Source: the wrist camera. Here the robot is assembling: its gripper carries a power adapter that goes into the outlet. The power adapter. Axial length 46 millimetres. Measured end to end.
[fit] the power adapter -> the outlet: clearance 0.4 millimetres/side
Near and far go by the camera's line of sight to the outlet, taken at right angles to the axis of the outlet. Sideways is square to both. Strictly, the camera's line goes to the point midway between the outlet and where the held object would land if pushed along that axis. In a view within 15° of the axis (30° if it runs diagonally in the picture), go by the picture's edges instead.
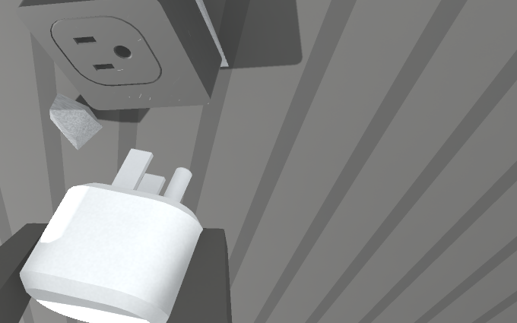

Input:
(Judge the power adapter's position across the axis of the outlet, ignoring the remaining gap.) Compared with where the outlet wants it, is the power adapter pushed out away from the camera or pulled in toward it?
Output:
Pulled in
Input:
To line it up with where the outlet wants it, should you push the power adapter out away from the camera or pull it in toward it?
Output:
Push out
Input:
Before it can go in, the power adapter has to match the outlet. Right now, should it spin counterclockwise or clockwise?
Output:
counterclockwise
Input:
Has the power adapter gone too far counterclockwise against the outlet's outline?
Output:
No
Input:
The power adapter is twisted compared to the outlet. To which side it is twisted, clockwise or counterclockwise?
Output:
Clockwise
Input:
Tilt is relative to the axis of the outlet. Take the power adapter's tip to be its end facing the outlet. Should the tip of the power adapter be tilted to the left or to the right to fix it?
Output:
The tip should be tilted to the left.
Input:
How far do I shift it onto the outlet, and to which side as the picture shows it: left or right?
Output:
28.4 mm to the left
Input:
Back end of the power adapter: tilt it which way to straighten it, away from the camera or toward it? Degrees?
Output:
Toward the camera, 6°
